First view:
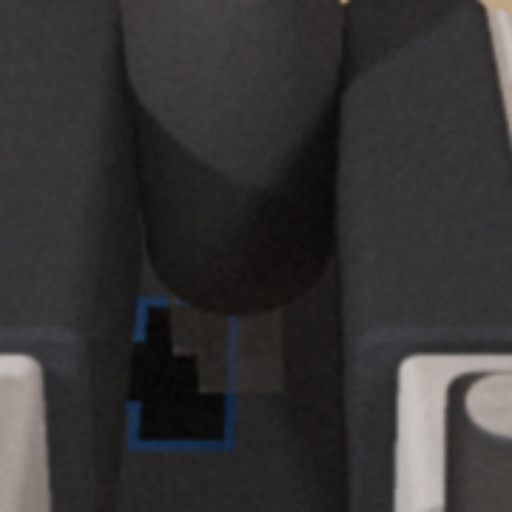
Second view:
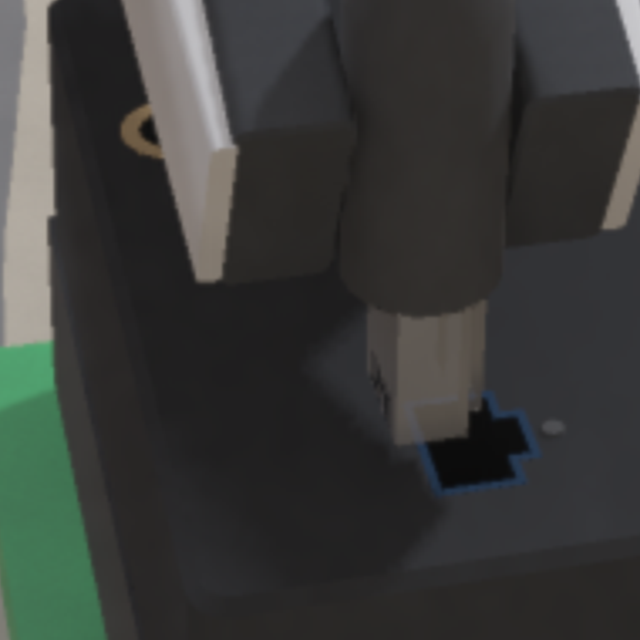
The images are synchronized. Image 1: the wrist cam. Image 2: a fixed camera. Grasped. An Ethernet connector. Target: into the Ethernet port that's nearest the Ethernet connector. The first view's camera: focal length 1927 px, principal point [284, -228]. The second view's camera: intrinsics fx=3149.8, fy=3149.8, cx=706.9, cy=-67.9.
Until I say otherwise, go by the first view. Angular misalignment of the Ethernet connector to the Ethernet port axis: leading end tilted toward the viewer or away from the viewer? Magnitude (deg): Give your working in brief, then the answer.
If it were straight, the Ethernet connector would be seen about 28° from end-on
It's seen about 28° from end-on
Its rear end leans 28 - 28 = 0°
Answer: 0 deg
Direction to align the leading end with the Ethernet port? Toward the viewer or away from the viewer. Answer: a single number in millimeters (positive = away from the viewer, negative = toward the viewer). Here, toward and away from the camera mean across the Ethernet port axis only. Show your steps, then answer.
The first view: leading end at [242, 327], Ethernet port at [184, 371]
The second view: leading end at [416, 402], Ethernet port at [464, 442]
Let g be the gap along the axis, d the offset away from the first view's camera, and s the offset to the right in the first view
s ≈ 5.0 mm
In the first view it looks 3.0 mm out along the axis: 0.45 g + 0.89 d - 0.03 s = 3.0
In the second view it looks 3.5 mm out along the axis: 0.77 g - 0.6 d - 0.22 s = 3.5
Solving: g = 6.3 mm, d = 0.4 mm
Answer: -0.4
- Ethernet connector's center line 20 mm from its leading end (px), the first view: [238, 196]
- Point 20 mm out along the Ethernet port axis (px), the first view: [175, 248]
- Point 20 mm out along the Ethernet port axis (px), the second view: [471, 269]
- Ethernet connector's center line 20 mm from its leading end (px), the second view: [421, 224]
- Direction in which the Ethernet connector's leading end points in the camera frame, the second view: [-0.07, 0.86, 0.50]
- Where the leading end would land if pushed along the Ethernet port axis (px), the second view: [414, 455]
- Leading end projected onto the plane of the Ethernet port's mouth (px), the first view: [243, 363]
